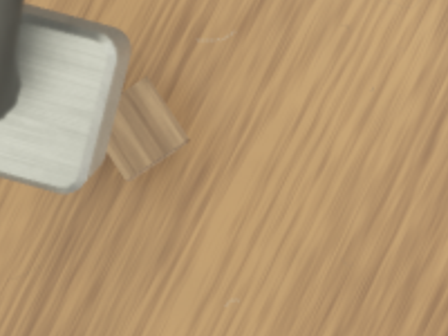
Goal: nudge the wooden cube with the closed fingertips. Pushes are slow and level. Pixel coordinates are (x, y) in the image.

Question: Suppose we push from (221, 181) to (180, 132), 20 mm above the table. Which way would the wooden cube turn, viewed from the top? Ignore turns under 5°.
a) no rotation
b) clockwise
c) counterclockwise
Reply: c
